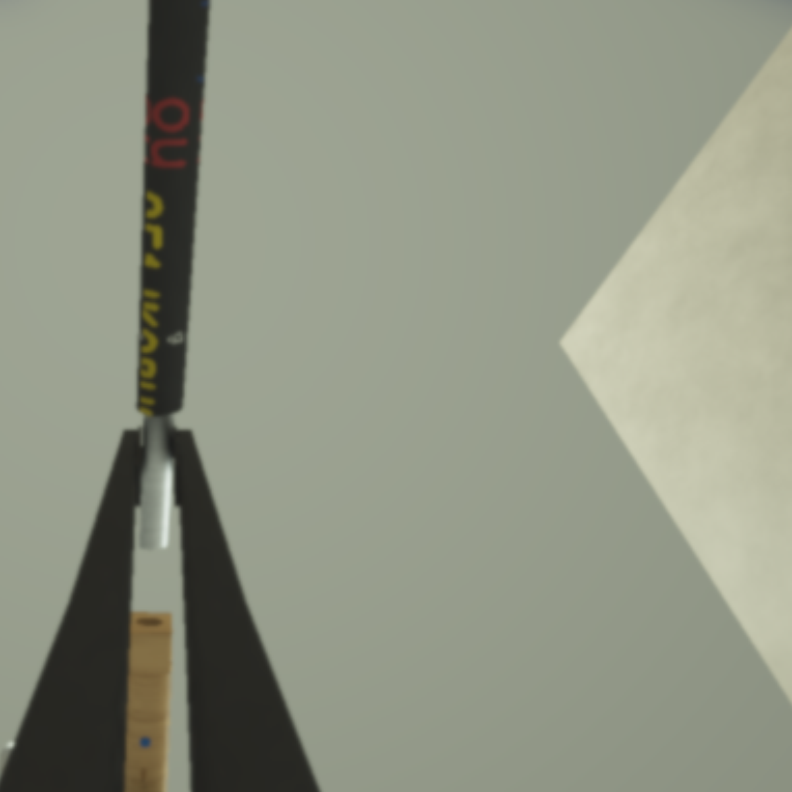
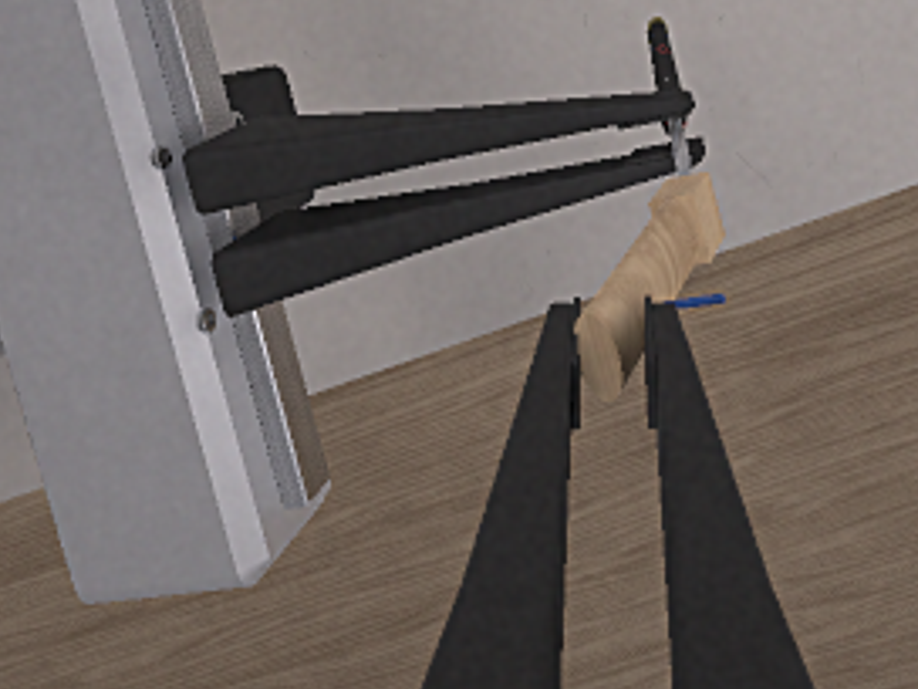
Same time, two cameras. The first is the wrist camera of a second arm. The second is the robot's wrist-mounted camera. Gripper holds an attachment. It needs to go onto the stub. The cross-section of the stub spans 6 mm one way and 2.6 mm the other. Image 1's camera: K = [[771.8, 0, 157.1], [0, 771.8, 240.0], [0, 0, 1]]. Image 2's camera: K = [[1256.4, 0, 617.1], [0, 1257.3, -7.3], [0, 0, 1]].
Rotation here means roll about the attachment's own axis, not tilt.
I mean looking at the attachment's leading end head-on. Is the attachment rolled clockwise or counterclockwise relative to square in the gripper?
clockwise

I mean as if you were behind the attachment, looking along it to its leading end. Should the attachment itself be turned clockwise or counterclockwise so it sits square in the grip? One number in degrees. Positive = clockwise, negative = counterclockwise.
15

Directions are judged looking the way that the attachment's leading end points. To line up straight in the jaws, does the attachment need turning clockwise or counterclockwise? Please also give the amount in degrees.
15 deg clockwise

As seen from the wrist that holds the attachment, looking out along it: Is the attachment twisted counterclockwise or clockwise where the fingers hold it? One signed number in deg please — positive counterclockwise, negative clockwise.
15
